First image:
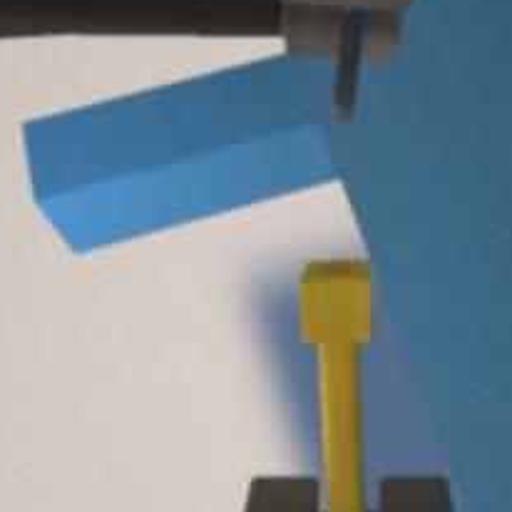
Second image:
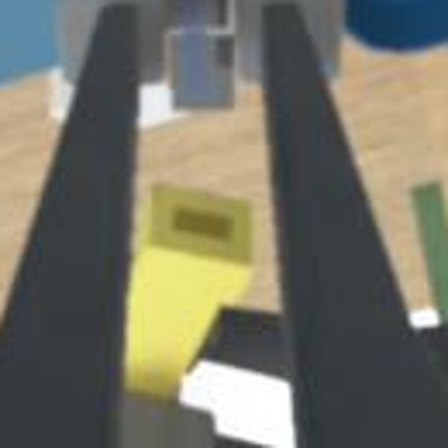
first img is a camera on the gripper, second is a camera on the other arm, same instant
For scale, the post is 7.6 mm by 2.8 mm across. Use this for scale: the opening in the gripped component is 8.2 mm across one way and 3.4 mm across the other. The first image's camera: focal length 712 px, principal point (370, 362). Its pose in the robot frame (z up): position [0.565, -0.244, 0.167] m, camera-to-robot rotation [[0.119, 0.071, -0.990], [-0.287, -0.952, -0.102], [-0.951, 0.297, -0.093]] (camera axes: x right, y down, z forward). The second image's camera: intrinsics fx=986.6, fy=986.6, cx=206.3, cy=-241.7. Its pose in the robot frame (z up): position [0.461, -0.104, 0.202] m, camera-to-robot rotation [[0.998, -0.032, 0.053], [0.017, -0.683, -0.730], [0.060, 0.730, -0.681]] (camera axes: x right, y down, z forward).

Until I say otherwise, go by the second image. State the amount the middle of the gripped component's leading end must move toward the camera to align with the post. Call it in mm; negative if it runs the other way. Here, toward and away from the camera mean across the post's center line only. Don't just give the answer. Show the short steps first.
The second image: leading end at (203, 223), post at (201, 107)
The first image: leading end at (336, 269), post at (342, 114)
Let g be the gap along the axis, d the offset away from the second image's camera, and s the offset to the right in the second image
s ≈ 0.0 mm
In the second image it looks 14.4 mm out along the axis: 0.74 g - 0.68 d = 14.4
In the first image it looks 1.7 mm across the axis (right is positive): 1.0 d = 1.7
Solving: g = 21.0 mm, d = 1.7 mm
Final answer: 1.7
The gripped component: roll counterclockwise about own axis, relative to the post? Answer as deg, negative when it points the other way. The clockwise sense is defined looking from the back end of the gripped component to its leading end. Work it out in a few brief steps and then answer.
Across its leading end, its midline runs from (150, 212) to (255, 234)
Matched to the post, that would run from (150, 215) to (255, 232)
So it's rolled about 3° counterclockwise
Final answer: 3
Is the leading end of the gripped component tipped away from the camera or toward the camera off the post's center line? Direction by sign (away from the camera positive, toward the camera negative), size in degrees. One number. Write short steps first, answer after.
Leading end at (203, 223)
30 mm back along its center line: (151, 339)
If it were straight, that would be at (205, 377)
The difference has a component of 32.7 px away from the camera
At about 6.54 px/mm, that's 32.7 / 6.54 = 5.0 mm
Its back end leans asin(5.0 / 30) = 10° that way, so its leading end points toward the camera
Final answer: -10
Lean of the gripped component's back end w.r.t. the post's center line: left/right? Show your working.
Leading end at (203, 223)
30 mm back along its center line: (151, 339)
If it were straight, that would be at (205, 377)
The difference has a component of 54.0 px left
At about 6.89 px/mm, that's 54.0 / 6.89 = 7.8 mm
Its back end leans asin(7.8 / 30) = 15° that way, so its leading end points right
Final answer: Left
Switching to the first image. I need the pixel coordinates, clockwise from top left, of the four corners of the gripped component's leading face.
(306, 260), (369, 258), (371, 279), (298, 281)
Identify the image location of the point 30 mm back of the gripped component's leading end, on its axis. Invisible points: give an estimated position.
(345, 462)
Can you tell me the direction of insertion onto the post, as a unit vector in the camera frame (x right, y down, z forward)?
[0.12, -0.99, -0.06]
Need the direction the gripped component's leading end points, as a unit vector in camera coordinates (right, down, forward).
[-0.03, -0.94, -0.33]
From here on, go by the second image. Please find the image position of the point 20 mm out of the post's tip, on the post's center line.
(203, 228)
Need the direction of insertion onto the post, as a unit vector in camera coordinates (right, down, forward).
[-0.01, -0.92, -0.39]
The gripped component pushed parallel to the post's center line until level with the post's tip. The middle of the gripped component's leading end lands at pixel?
(201, 97)
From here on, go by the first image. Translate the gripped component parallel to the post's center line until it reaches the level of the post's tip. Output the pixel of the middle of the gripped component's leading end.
(355, 116)
